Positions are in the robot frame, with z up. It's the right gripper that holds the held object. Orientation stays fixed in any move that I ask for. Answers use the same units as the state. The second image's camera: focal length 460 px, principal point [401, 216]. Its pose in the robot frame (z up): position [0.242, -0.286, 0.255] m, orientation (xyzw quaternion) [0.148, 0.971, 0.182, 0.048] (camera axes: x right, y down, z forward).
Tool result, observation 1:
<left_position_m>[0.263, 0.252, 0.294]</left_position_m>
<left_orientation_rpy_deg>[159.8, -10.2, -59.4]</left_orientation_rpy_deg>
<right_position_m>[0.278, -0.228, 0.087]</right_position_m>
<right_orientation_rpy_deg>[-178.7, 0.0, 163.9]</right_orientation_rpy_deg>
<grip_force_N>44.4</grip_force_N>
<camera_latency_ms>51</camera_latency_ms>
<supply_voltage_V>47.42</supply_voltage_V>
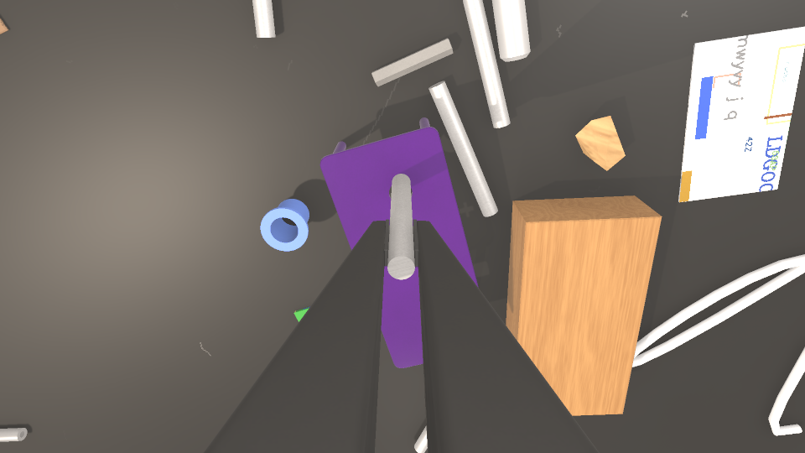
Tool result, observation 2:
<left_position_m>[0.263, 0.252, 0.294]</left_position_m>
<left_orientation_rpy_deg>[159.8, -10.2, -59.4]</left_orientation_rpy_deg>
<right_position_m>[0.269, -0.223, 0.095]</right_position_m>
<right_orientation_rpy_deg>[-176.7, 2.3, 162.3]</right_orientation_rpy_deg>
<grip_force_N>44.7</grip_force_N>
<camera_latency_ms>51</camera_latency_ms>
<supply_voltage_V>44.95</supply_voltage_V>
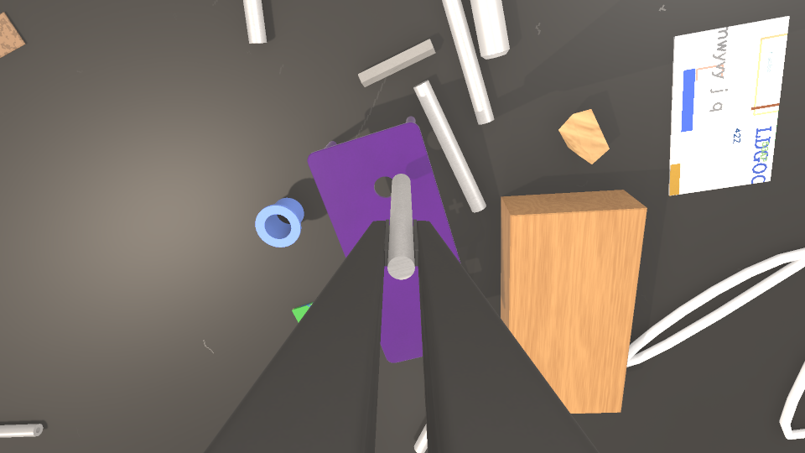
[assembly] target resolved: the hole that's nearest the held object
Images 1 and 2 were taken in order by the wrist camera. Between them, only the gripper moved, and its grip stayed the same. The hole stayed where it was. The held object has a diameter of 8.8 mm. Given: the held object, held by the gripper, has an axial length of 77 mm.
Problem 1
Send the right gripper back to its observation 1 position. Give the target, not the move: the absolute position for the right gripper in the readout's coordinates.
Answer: [0.278, -0.228, 0.087]
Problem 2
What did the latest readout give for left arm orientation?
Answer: [159.8, -10.2, -59.4]
